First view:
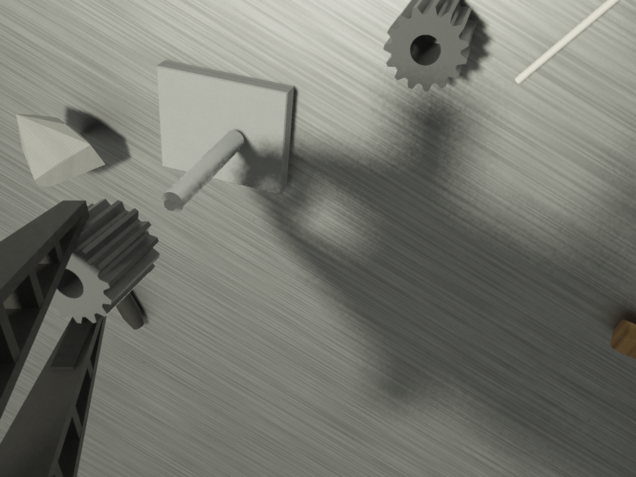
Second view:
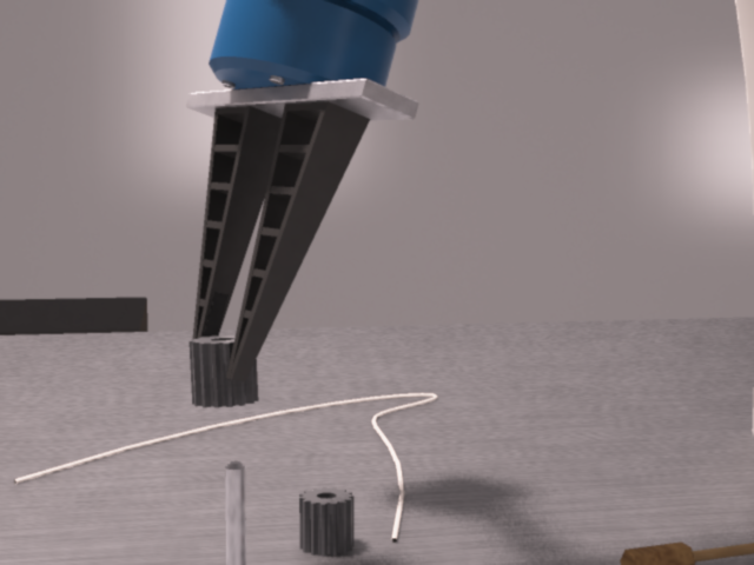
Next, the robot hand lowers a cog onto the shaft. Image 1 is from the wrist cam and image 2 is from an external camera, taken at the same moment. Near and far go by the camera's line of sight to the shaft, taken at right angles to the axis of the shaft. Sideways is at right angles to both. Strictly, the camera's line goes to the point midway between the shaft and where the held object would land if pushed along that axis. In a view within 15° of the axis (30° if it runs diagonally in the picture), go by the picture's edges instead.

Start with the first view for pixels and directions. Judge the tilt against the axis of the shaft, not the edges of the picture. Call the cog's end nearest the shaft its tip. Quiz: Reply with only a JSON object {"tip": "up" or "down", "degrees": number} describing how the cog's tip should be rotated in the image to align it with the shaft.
{"tip": "up", "degrees": 3}

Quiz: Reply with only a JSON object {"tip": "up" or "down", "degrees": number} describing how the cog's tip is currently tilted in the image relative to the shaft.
{"tip": "down", "degrees": 3}

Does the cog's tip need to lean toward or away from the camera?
It needs to lean toward the camera.
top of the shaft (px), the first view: [169, 205]
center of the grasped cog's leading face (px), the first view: [120, 238]
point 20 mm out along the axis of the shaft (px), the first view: [133, 242]
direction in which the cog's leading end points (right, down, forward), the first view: [0.30, -0.48, 0.83]
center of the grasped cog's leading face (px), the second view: [225, 401]
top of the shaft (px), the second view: [235, 462]
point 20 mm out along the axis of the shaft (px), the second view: [234, 406]
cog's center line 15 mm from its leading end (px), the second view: [223, 358]
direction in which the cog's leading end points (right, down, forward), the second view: [0.04, 1.00, 0.07]
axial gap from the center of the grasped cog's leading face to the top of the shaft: 21.5 mm
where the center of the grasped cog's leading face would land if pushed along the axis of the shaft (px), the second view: [226, 462]
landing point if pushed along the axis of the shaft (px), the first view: [161, 199]

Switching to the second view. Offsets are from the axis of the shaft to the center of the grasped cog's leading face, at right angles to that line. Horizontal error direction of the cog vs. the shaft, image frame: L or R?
L

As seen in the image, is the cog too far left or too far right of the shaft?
Too far left
